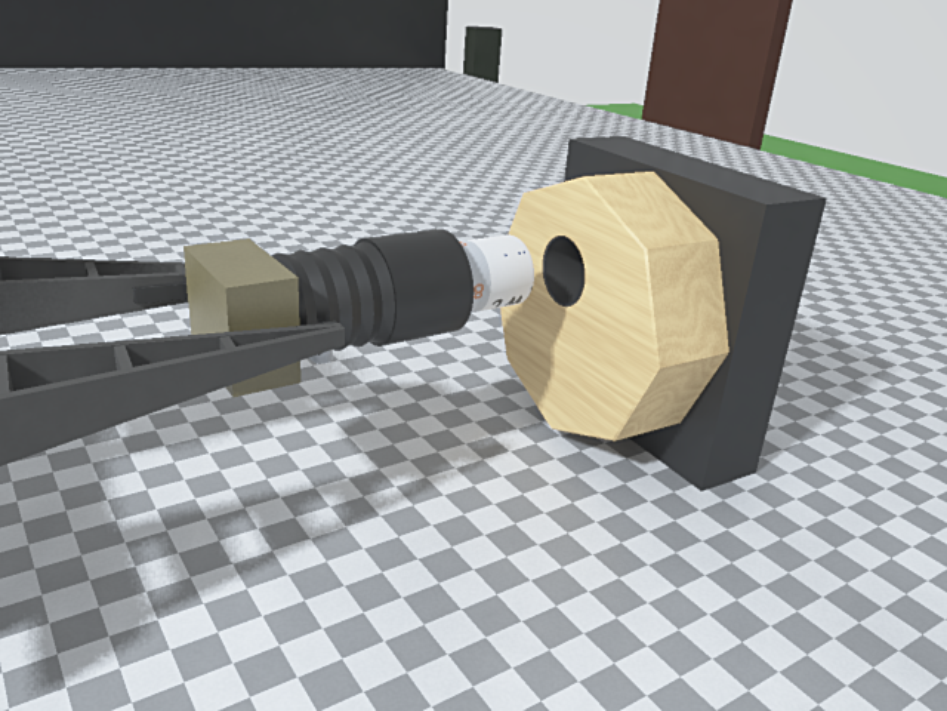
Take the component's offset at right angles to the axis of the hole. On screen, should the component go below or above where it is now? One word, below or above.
below

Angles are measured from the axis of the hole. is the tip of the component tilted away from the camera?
yes
